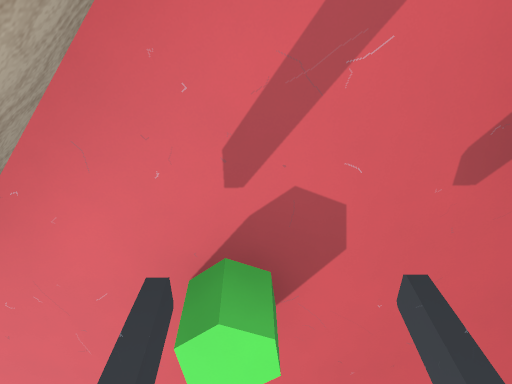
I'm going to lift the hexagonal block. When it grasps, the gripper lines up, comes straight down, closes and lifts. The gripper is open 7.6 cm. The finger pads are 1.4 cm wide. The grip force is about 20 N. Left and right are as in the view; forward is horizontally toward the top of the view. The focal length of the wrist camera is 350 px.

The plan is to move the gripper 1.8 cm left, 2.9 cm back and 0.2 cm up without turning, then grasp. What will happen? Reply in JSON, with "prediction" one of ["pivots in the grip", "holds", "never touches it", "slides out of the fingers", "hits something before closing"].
{"prediction": "holds"}

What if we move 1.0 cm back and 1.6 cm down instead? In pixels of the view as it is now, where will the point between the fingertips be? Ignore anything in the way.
(281, 277)
